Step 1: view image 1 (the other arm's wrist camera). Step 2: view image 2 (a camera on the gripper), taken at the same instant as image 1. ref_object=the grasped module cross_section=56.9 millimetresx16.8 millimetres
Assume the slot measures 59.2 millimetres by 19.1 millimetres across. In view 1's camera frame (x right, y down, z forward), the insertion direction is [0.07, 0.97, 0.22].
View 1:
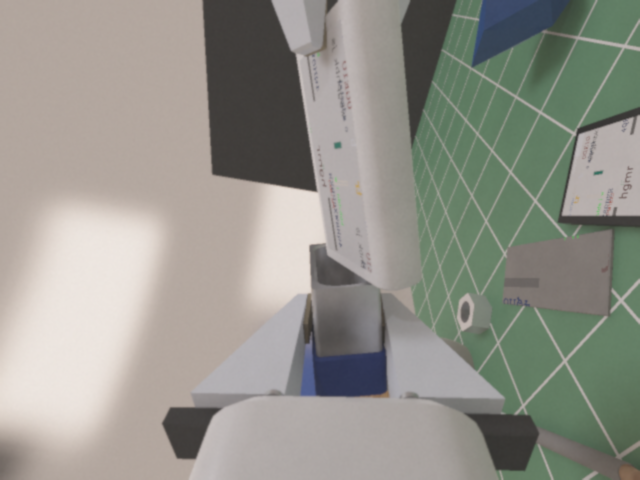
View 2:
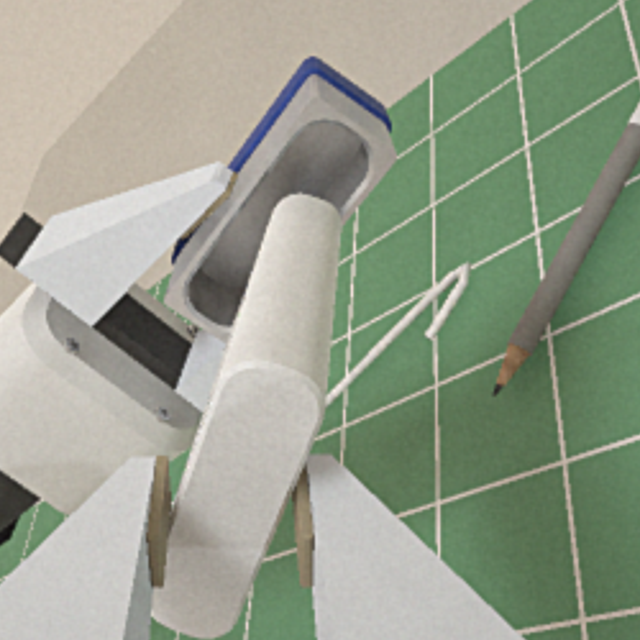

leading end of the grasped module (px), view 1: x=367, y=265
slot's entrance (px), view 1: x=337, y=260
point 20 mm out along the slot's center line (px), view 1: x=334, y=215
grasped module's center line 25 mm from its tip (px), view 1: x=360, y=204
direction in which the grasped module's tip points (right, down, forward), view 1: [0.15, 0.96, 0.24]
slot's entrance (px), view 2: x=274, y=232
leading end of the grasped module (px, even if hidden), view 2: x=277, y=299
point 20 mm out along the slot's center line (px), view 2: x=272, y=265
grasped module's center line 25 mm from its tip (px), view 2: x=267, y=344
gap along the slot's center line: 0.9 mm
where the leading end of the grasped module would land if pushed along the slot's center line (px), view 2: x=277, y=298
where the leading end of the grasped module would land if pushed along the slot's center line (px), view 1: x=368, y=267
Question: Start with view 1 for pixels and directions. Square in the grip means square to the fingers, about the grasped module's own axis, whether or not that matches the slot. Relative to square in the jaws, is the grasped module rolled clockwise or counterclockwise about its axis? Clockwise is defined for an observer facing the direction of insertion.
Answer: clockwise
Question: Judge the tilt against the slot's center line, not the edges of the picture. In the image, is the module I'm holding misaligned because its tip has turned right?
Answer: Yes
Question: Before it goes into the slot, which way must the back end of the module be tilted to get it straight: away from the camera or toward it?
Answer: The back end must be tilted 2° away from the camera.
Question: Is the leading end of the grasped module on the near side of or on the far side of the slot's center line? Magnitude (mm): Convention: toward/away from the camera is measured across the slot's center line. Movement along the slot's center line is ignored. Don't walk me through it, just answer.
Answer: 12.3 mm to the near side
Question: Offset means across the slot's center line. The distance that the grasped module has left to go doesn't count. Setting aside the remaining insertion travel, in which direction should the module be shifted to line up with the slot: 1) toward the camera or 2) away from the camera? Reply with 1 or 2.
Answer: 2
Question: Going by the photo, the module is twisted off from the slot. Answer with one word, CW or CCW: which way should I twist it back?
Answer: CW
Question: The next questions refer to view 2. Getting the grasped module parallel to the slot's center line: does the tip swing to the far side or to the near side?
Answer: near side
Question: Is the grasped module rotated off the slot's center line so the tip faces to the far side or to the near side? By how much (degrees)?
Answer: 2° to the far side
